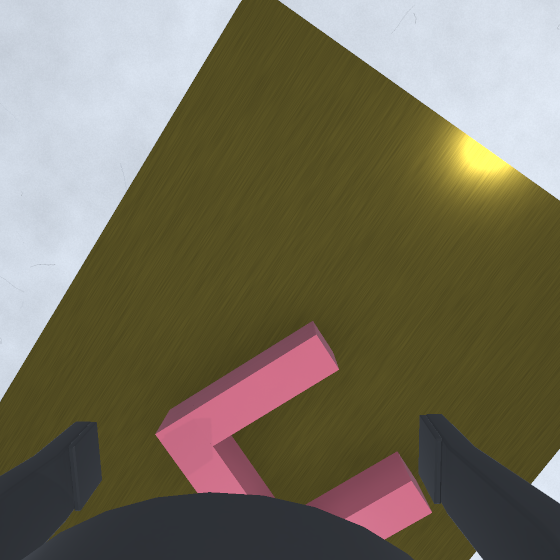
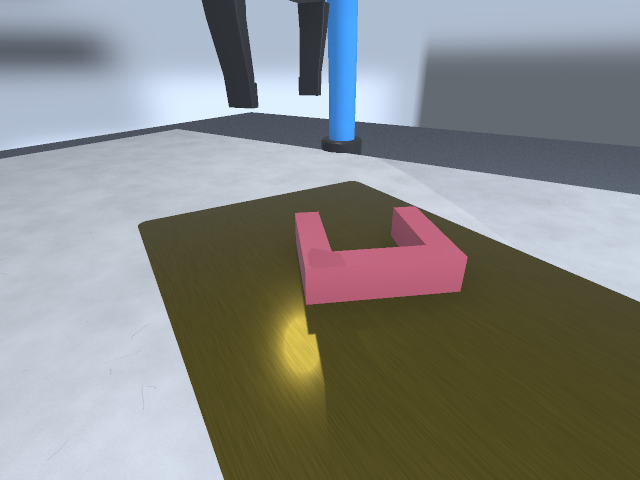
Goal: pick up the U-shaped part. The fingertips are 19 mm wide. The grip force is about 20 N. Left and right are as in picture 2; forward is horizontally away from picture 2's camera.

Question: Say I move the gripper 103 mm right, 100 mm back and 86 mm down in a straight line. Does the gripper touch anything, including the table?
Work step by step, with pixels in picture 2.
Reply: Path of the gripper's tip: (281, 100) to (433, 257)
Height above the table: 139 mm to 53 mm
Nothing is in the way.
Answer: No.
